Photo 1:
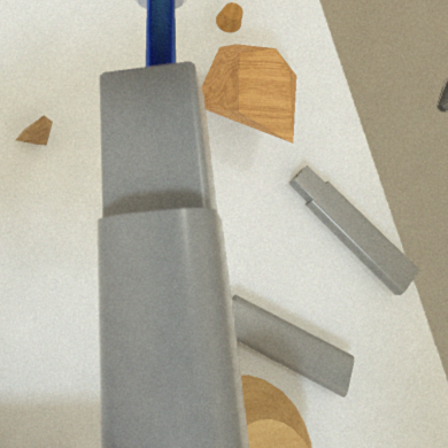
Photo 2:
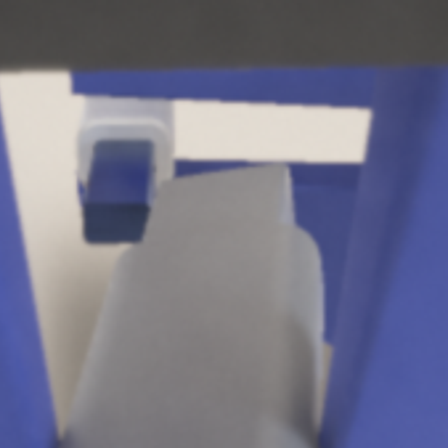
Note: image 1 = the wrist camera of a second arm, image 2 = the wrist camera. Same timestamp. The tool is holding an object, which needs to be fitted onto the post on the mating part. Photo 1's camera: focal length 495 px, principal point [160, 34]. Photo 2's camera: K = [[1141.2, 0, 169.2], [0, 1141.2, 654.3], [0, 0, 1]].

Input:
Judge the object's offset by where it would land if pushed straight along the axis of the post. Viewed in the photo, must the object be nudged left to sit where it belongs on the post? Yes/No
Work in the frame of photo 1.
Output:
No
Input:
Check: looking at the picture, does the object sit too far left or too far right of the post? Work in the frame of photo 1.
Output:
Too far left
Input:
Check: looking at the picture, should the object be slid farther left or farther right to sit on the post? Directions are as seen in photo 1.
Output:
Farther right
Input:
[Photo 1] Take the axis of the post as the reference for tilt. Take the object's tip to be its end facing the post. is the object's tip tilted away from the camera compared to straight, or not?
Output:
no
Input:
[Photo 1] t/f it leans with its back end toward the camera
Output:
false
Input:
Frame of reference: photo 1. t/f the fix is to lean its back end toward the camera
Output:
true
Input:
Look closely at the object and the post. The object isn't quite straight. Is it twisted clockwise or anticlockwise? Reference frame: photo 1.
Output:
anticlockwise
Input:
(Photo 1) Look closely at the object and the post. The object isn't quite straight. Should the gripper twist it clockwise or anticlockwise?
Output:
clockwise
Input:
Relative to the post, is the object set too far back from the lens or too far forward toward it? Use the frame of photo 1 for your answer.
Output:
Too far forward toward the lens, 13.0 mm.
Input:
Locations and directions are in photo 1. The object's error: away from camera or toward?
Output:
Toward the camera.
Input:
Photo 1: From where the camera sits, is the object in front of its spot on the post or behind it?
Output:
in front
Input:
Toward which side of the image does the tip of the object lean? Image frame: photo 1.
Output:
Left
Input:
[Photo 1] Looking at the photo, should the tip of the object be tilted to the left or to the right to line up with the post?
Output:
To the right.
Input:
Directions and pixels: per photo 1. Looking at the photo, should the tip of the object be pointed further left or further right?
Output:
It should be pointed further right.
